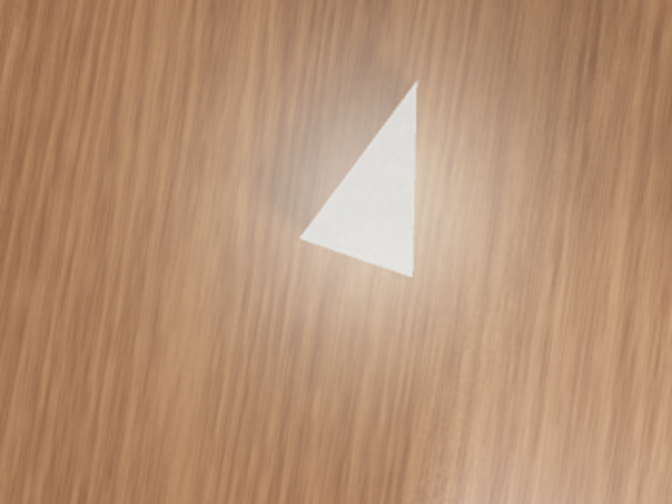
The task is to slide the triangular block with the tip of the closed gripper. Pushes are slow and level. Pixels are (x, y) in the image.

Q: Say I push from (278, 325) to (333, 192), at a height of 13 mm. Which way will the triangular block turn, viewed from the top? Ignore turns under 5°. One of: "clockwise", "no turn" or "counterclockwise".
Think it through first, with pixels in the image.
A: In the image, it goes mostly up.
The center of mass is at (376, 199).
The push's line passes left of the center of mass.
Pushing up, left of the center of mass, turns it clockwise.
Answer: clockwise
